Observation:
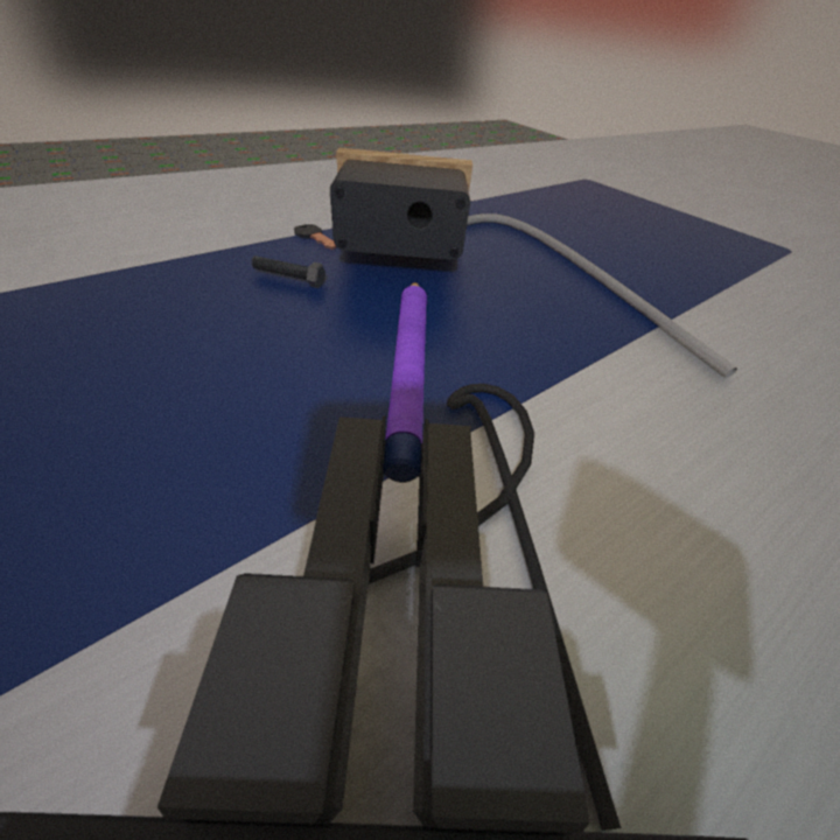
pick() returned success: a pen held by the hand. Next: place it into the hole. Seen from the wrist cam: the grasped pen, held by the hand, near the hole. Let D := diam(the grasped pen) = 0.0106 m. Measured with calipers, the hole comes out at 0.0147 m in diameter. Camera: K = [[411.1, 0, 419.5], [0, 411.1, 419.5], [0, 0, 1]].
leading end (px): [415, 283]
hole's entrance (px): [419, 215]
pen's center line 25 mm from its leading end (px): [413, 311]
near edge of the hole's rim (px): [420, 201]
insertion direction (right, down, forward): [0.02, -0.71, 0.70]
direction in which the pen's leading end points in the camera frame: [0.03, -0.71, 0.70]
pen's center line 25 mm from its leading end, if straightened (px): [413, 311]
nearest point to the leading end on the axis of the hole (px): [415, 273]
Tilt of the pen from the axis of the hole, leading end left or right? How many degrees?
0°
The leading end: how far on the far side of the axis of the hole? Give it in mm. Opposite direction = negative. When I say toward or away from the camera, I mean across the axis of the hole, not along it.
4.7
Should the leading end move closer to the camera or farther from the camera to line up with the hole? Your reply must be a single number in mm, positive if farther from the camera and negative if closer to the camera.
-4.7
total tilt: 0°
